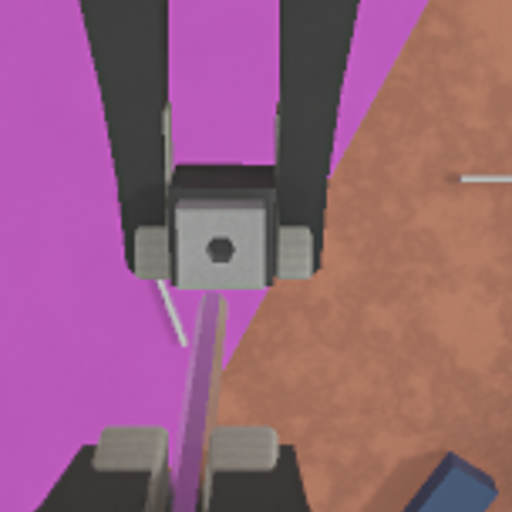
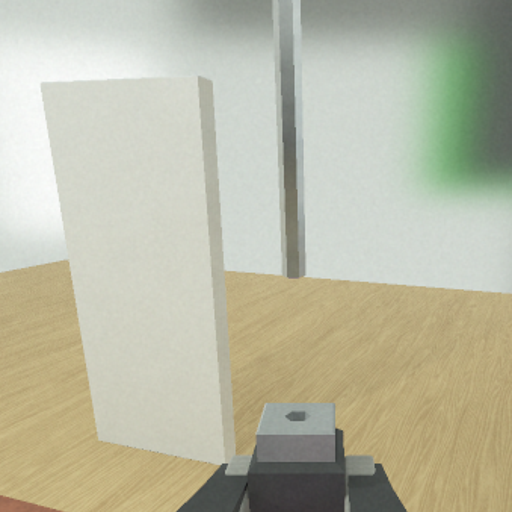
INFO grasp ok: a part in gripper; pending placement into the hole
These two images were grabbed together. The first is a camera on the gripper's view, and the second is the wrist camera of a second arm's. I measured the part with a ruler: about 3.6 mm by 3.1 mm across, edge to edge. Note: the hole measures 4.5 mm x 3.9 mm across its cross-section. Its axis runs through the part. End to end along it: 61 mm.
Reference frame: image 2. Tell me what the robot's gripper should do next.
It's lined up and straight, so guide it straight in.

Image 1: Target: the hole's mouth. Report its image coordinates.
(220, 250)

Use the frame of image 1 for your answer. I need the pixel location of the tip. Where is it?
(213, 303)

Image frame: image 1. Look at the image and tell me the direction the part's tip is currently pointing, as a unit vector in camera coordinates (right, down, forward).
[-0.02, -0.27, 0.96]

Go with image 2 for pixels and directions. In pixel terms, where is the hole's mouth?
(297, 416)

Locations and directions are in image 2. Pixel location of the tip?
(294, 276)

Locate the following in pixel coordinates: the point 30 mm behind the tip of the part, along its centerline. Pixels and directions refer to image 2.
(287, 49)

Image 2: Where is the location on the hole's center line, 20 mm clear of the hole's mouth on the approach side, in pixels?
(294, 298)

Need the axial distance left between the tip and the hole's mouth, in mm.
23 mm

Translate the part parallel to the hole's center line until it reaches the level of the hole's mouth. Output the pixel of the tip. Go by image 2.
(297, 416)

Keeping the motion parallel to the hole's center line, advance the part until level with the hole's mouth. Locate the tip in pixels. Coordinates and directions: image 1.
(220, 250)
